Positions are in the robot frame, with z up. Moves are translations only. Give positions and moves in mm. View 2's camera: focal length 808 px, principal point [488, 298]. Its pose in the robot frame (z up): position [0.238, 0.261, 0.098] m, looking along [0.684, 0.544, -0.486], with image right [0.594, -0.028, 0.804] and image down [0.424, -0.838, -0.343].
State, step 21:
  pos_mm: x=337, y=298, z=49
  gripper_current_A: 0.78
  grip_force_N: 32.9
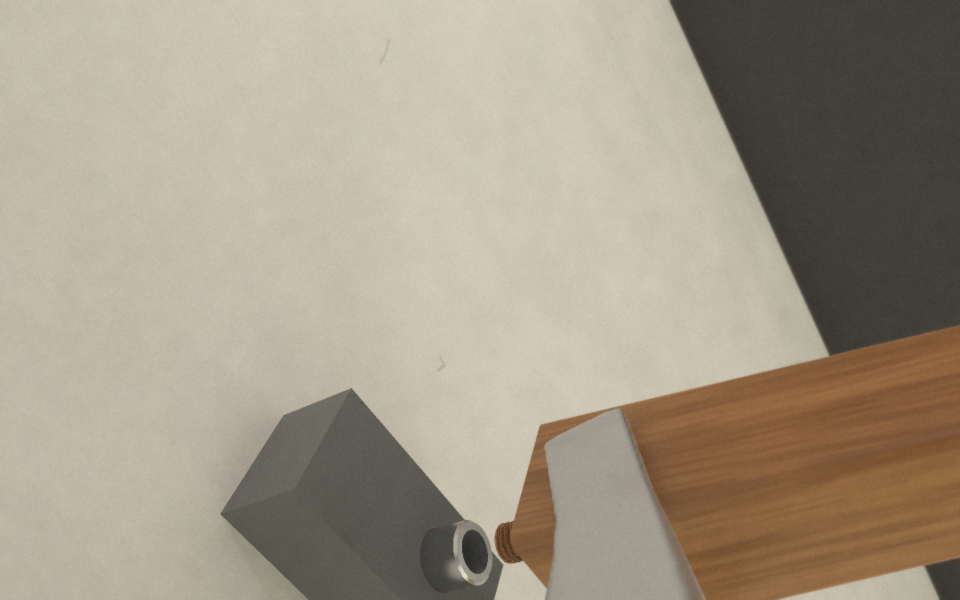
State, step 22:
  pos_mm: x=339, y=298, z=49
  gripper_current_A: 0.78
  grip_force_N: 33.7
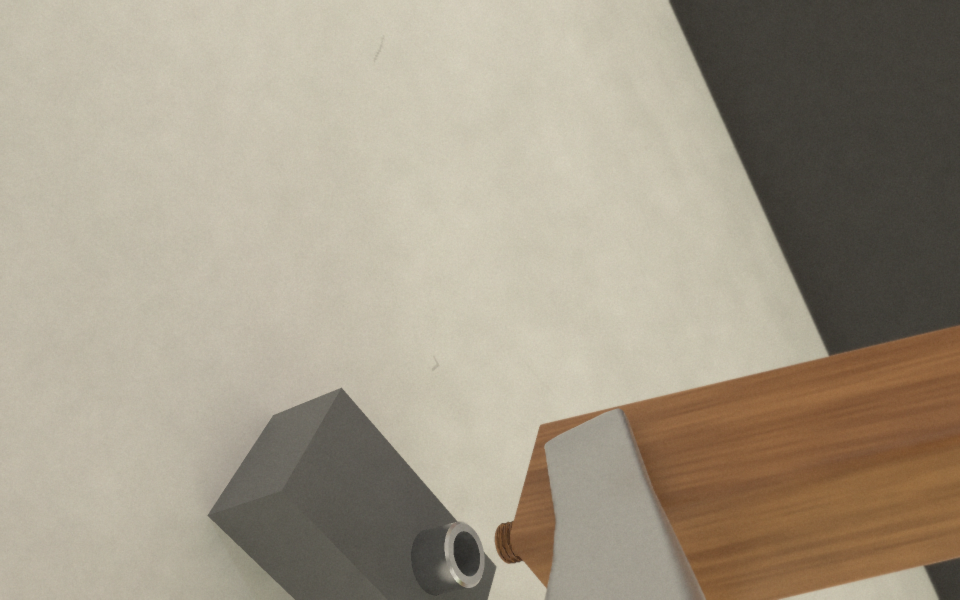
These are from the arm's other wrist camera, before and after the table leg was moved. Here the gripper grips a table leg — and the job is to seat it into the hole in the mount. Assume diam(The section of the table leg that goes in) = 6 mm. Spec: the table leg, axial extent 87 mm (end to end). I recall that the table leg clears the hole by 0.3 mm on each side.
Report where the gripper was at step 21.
x=337, y=298, z=49

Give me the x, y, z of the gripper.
x=339, y=298, z=49
